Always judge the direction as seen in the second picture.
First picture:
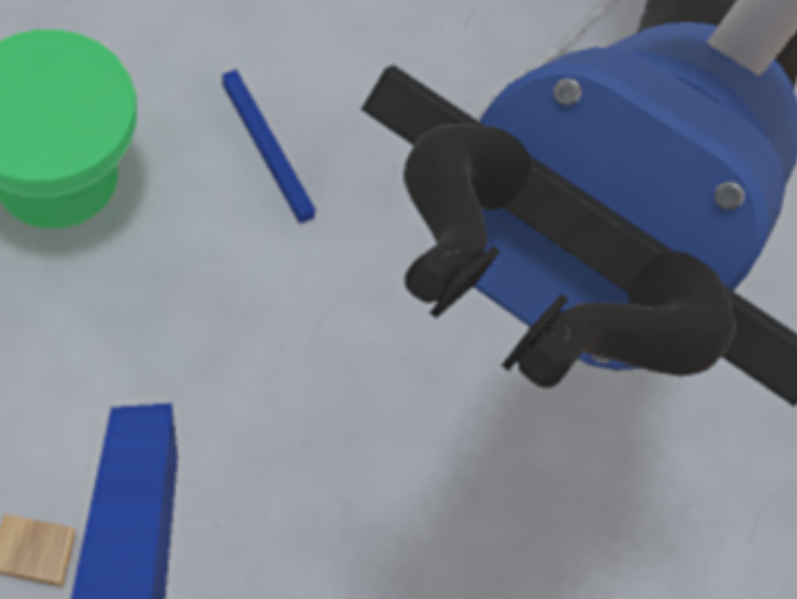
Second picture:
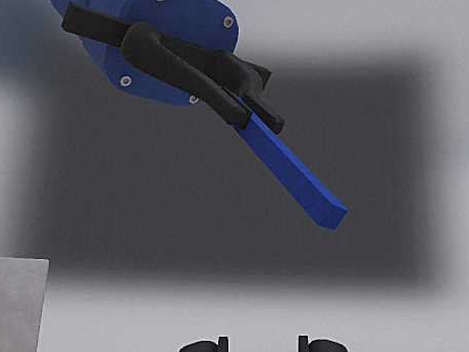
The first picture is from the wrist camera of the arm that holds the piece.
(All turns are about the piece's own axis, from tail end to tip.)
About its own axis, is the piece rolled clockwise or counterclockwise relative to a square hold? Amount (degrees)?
7 deg clockwise
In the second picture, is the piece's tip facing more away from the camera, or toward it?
toward
